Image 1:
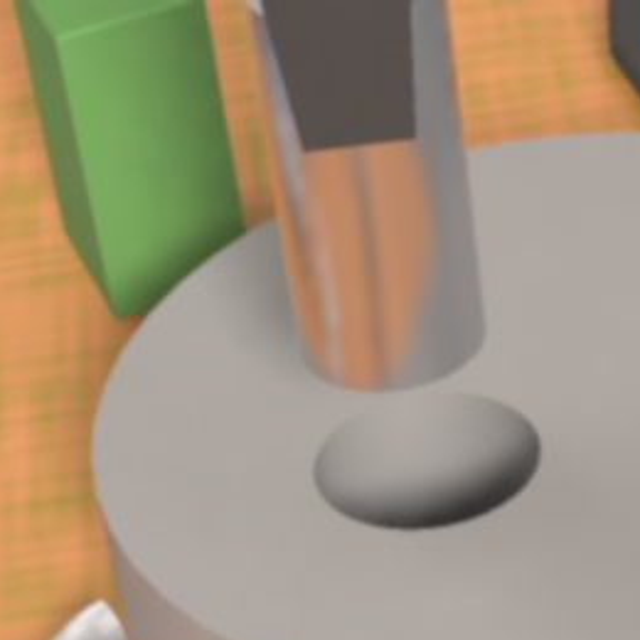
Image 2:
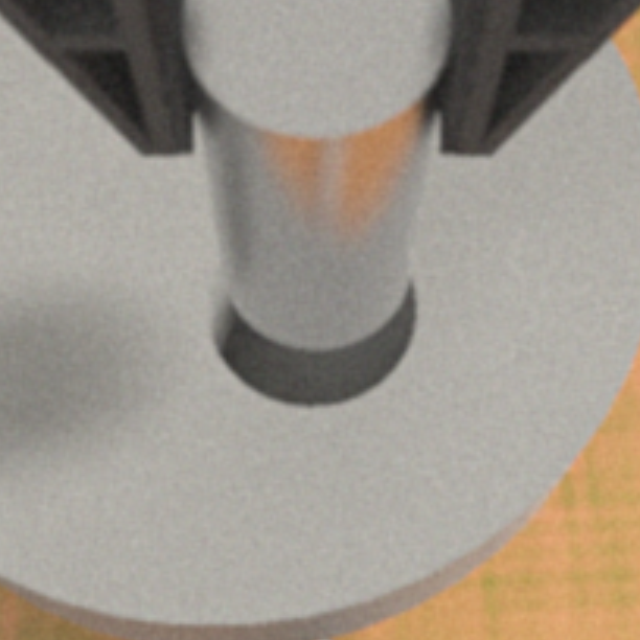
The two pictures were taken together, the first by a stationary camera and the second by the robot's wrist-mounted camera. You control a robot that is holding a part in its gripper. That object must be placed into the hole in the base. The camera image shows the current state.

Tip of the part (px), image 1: x=392, y=337
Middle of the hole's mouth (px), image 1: x=426, y=459
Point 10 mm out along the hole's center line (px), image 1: x=417, y=392
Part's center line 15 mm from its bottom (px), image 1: x=377, y=229
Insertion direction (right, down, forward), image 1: [0.13, 0.76, 0.64]
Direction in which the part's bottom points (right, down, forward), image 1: [0.12, 0.76, 0.64]
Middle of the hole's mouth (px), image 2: x=312, y=307
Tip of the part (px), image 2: x=316, y=261
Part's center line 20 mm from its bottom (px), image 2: x=316, y=179
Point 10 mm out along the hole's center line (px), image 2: x=311, y=276
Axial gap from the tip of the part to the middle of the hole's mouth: 18.8 mm
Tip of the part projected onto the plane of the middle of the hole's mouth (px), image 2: x=316, y=321
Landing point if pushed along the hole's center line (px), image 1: x=410, y=464
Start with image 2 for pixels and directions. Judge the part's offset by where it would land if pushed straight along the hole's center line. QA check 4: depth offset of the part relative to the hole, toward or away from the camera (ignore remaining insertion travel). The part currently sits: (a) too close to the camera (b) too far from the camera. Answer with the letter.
a
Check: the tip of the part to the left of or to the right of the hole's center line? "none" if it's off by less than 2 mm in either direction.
none
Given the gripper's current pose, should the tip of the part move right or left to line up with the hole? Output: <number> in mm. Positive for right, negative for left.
-0.6
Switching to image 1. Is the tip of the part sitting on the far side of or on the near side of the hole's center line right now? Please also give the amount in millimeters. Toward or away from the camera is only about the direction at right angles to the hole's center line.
0.5 mm to the near side
